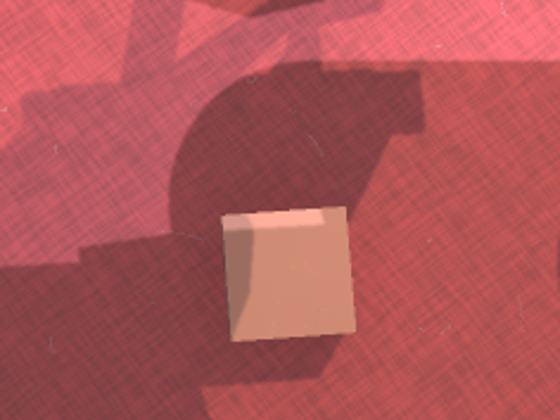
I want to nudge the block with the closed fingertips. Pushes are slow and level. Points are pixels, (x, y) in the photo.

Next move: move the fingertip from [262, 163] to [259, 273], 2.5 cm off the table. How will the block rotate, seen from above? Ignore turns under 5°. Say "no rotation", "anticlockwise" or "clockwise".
anticlockwise

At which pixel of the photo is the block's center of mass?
[285, 276]

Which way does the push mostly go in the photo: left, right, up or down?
down
